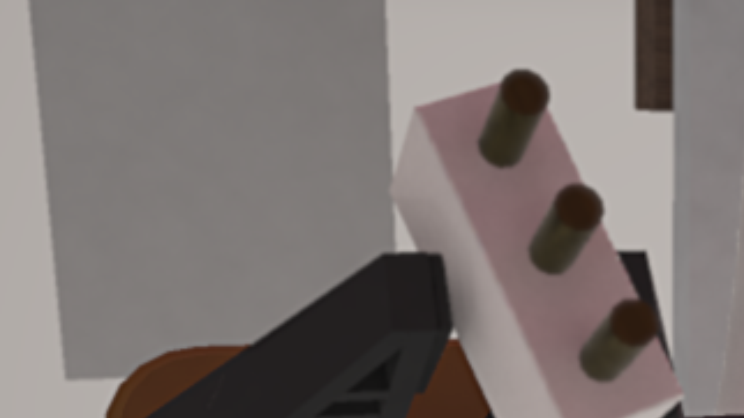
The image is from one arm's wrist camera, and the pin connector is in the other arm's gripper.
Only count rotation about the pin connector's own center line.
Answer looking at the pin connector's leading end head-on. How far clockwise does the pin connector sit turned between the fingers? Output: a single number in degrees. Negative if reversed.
-18
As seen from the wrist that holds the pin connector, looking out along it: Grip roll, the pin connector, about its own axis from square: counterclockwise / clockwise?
Clockwise
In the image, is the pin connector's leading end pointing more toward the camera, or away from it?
Toward
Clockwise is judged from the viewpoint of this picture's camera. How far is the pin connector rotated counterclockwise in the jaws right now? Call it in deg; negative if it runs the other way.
18
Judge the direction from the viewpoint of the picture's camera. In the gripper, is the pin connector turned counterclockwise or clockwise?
Counterclockwise
